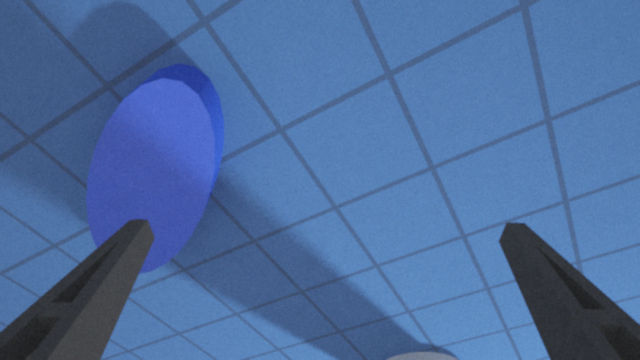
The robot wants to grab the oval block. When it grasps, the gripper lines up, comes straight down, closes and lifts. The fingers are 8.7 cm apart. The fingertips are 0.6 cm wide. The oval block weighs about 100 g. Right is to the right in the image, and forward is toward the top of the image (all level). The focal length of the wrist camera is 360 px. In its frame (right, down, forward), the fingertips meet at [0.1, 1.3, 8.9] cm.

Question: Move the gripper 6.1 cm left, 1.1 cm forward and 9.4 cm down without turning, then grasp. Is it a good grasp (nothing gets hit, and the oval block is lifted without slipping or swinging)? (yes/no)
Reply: no
